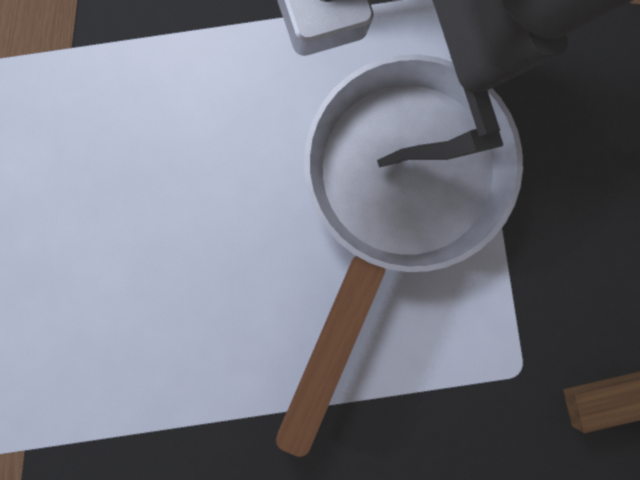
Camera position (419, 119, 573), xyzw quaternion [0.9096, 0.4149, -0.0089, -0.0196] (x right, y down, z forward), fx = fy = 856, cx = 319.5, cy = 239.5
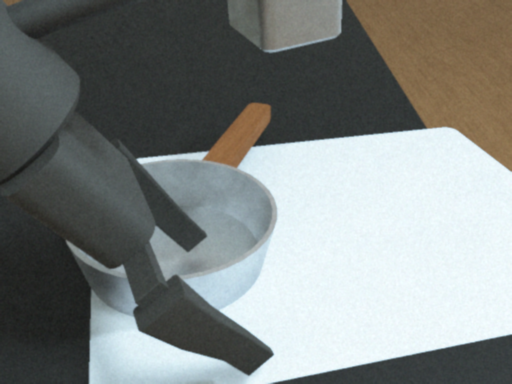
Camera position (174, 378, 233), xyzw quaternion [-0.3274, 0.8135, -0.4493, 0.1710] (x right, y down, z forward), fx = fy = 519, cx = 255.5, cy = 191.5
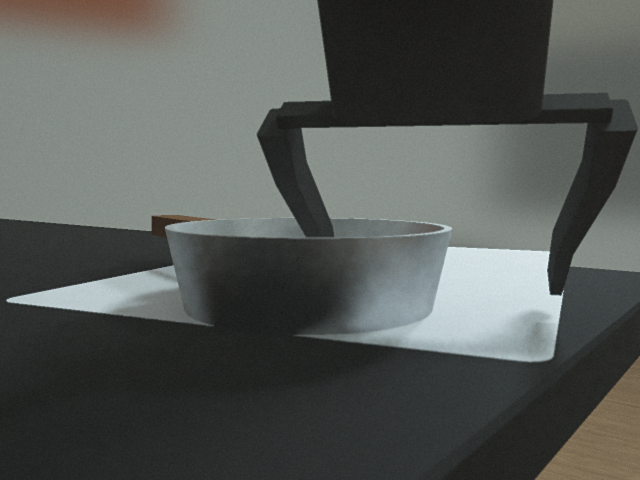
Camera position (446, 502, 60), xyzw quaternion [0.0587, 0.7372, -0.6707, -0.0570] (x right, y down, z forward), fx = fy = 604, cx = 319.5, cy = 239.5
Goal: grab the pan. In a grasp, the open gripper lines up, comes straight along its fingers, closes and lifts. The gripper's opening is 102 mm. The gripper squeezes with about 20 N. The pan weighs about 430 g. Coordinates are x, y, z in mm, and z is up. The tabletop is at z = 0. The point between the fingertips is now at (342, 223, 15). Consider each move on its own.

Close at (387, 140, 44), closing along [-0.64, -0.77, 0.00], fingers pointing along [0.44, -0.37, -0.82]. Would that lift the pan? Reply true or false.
false

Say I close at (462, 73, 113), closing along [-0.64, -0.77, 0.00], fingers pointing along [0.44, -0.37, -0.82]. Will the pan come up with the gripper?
No

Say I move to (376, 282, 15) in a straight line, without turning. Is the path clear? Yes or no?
No

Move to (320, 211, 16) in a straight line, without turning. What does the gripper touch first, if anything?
Nothing

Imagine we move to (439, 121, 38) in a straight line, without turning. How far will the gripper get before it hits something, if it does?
About 52 mm
